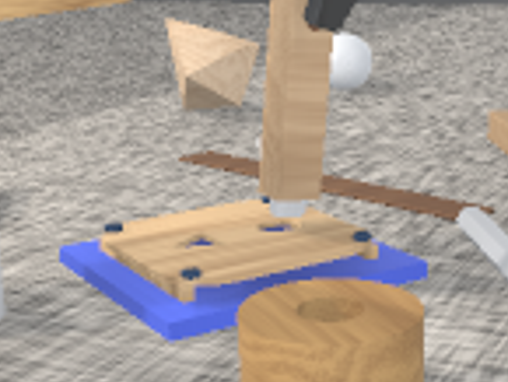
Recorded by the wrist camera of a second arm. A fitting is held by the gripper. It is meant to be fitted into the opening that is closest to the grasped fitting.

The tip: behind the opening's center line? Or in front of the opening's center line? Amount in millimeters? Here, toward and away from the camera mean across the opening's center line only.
Unclear from this view: probably between 5.0 mm in front and 9.0 mm behind. I'd look again from closer, or from another side.
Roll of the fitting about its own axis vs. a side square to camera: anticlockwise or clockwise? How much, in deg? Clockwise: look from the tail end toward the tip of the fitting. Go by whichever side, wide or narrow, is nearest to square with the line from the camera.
Unclear from this view: somewhere between 12 degrees anticlockwise and 54 degrees anticlockwise. A closer look or another angle would help.
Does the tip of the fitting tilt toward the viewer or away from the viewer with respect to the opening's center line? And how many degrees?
toward, 1 degree
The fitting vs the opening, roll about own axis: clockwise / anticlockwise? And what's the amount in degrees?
Unclear from this view: probably between 9 degrees clockwise and 33 degrees anticlockwise. A closer look or another angle would help.
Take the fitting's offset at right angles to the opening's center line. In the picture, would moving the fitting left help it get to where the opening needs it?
Yes
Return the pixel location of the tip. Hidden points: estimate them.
(287, 214)
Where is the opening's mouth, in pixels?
(279, 225)
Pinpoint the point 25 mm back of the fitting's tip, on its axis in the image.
(294, 121)
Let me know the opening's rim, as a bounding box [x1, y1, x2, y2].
[258, 219, 301, 230]
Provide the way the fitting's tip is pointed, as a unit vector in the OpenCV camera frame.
[-0.08, 0.95, 0.29]
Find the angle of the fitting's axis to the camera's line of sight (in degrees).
75 degrees
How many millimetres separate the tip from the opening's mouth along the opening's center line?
2.8 mm
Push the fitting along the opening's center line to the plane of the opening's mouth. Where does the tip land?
(287, 224)
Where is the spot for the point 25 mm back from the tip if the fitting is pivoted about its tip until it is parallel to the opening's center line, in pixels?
(284, 121)
